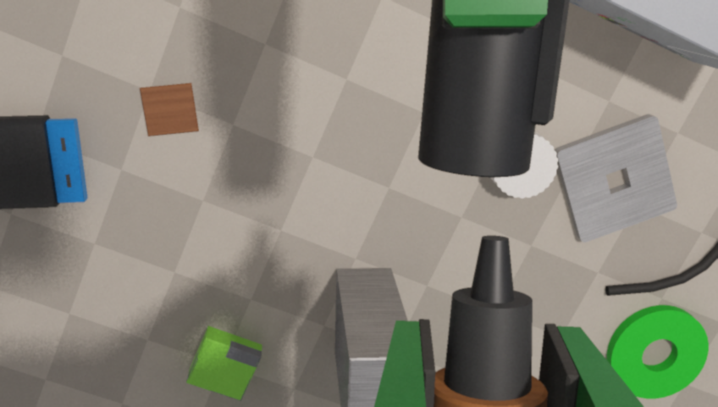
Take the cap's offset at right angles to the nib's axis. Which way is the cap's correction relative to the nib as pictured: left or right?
Right
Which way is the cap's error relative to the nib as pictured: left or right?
Left
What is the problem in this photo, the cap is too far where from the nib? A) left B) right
A
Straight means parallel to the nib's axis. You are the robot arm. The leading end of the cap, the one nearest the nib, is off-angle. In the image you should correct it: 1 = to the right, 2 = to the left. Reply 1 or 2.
1
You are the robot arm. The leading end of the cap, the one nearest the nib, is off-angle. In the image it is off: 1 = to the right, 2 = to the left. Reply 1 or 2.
2
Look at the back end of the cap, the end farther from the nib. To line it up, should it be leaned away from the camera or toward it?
Away
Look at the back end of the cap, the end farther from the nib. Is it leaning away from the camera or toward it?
Toward it
